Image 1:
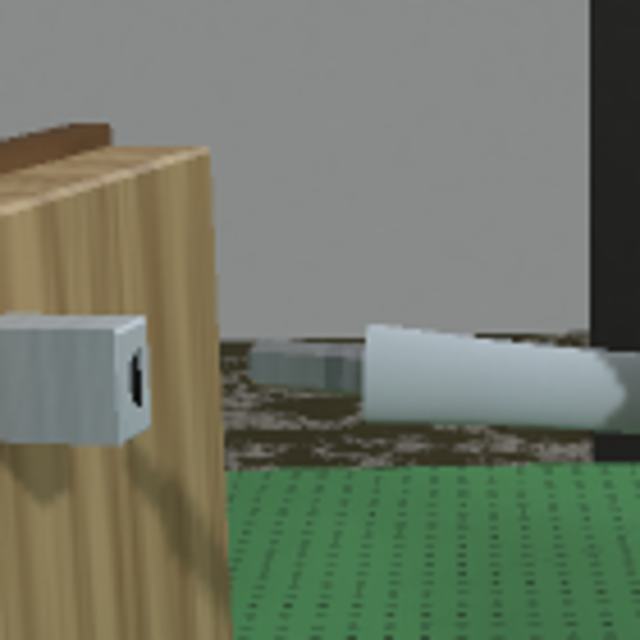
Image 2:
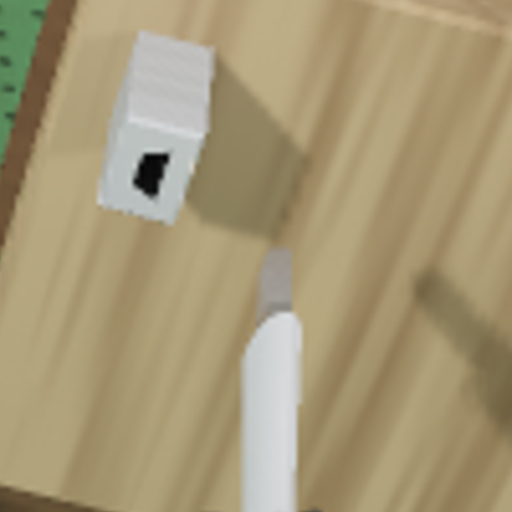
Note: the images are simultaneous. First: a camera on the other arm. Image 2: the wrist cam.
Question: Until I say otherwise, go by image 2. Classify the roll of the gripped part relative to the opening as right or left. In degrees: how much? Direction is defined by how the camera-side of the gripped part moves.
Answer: 1° right
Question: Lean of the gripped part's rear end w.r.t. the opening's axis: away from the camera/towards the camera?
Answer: Away
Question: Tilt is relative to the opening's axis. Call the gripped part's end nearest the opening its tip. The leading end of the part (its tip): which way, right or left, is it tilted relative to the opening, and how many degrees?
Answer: Left, 2°
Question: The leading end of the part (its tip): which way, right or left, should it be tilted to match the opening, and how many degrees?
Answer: Right, 2°
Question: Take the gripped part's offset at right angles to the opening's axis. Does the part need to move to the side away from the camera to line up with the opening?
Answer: No
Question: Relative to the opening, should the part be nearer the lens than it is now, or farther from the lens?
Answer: Nearer
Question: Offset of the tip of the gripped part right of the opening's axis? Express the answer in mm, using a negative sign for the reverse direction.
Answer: 11
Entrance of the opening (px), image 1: (135, 380)
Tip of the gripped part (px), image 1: (250, 364)
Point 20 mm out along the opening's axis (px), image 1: (363, 386)
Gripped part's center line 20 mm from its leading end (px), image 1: (474, 381)
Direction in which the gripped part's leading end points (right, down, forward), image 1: [-0.96, -0.08, 0.27]
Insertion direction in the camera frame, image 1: [-0.94, -0.04, 0.33]
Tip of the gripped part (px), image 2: (273, 259)
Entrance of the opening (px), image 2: (150, 173)
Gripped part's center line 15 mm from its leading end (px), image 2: (271, 391)
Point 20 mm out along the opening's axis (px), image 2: (129, 328)
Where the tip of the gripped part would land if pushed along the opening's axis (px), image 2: (275, 211)
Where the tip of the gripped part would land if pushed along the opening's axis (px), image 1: (182, 362)
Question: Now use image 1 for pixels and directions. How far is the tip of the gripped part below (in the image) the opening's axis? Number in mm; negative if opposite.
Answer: -2
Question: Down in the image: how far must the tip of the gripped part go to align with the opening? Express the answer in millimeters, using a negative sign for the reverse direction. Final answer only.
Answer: 2
